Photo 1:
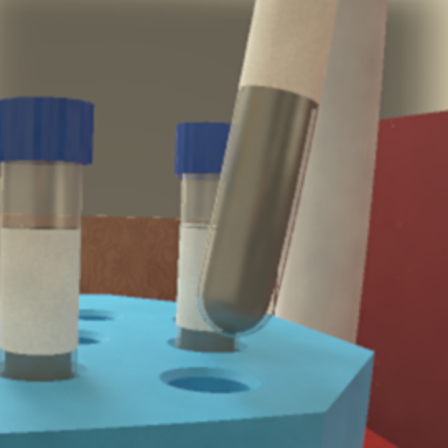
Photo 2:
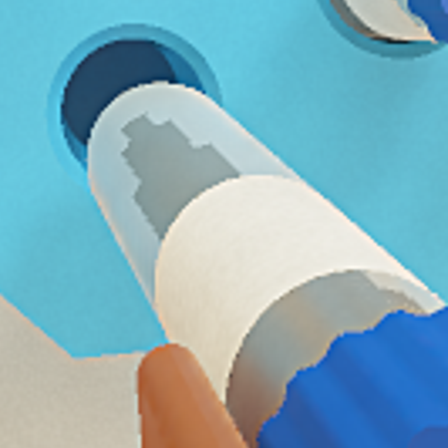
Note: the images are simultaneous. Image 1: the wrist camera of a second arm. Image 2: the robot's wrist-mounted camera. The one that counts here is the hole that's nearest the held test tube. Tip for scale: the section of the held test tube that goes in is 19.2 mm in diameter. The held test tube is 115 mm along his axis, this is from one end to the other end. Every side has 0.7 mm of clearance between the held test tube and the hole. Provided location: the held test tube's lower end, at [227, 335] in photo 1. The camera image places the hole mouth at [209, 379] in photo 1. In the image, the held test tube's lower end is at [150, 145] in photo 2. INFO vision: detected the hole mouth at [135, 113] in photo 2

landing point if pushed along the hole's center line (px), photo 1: [224, 380]
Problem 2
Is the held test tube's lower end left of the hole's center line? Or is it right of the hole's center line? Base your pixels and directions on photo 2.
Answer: right
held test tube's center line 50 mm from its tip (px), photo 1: [273, 126]
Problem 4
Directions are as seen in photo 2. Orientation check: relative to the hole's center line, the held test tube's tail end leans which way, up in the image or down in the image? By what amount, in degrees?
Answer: down, 8 degrees
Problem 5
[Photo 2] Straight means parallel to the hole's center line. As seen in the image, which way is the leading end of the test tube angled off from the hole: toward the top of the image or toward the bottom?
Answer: top
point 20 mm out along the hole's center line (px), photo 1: [214, 296]
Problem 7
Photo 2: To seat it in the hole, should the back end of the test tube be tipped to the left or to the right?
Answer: left
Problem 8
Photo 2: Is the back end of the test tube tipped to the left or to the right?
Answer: right
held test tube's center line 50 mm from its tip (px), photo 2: [240, 258]
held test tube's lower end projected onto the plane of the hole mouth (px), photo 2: [145, 138]
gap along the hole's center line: 11.0 mm
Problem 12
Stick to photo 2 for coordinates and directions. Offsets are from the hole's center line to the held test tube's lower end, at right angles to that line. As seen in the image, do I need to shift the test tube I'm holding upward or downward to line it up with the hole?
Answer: upward
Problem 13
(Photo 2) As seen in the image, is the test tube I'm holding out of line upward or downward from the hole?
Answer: downward
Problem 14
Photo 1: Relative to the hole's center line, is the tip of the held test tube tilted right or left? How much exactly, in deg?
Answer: left, 10 degrees
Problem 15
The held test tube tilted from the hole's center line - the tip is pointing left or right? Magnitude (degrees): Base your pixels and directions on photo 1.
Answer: left, 10 degrees
